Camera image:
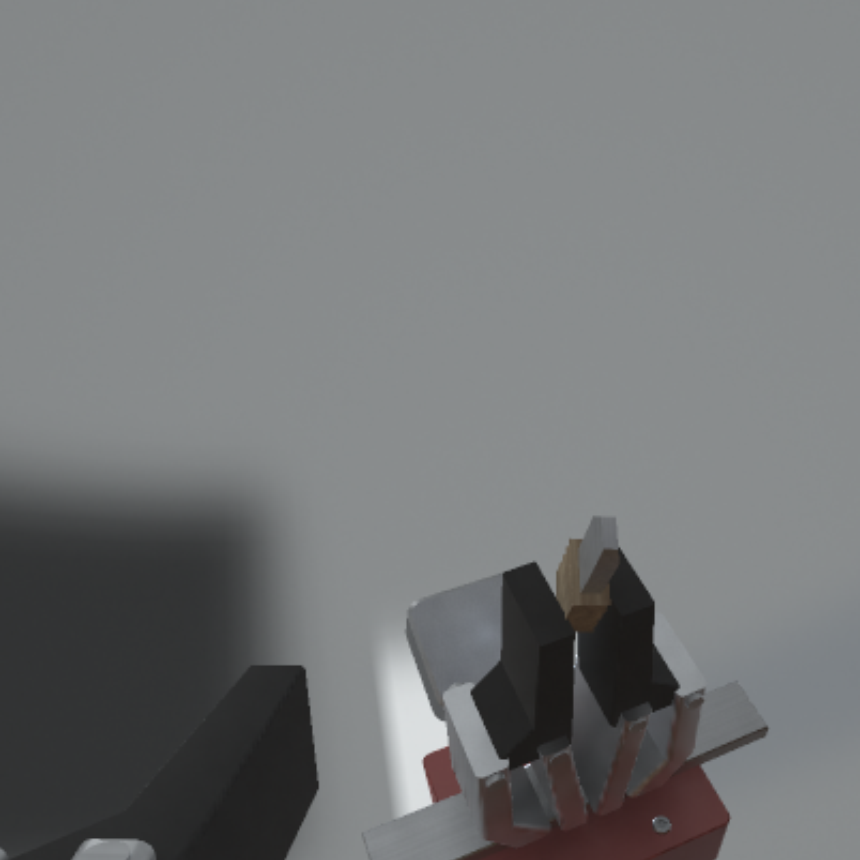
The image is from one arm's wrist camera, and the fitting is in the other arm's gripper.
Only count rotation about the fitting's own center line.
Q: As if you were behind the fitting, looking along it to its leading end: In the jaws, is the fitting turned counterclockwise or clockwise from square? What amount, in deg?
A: counterclockwise, 20 deg
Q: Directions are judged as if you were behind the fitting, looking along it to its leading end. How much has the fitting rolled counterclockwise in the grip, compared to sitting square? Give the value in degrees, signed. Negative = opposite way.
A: 20
